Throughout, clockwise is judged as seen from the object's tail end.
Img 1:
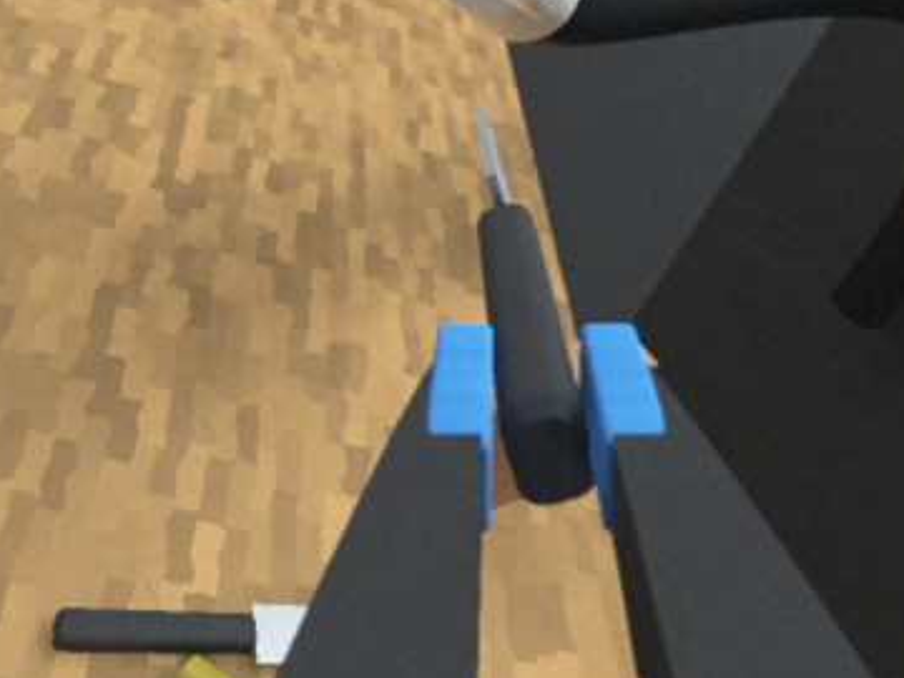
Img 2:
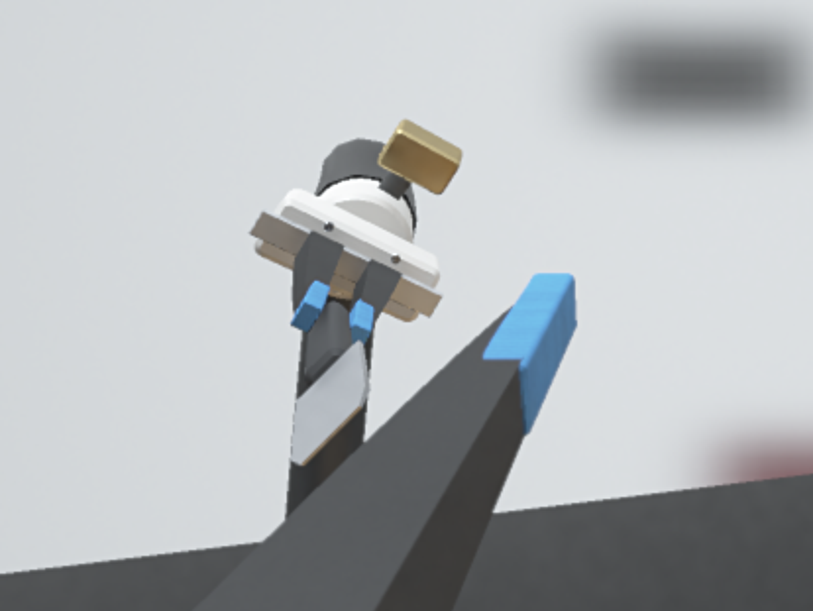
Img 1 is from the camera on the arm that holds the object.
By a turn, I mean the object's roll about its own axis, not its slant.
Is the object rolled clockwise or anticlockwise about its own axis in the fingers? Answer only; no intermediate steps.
anticlockwise
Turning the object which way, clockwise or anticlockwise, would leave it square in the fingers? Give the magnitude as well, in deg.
15.8° clockwise
